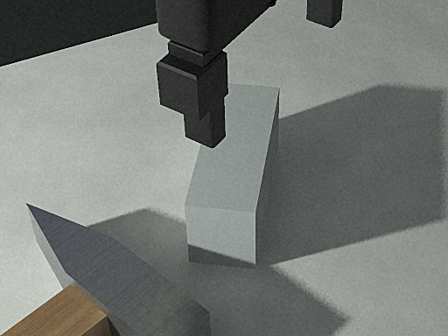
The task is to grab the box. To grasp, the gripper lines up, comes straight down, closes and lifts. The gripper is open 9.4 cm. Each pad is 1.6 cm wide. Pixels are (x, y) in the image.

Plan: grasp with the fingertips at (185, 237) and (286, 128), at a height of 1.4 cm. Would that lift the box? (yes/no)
no
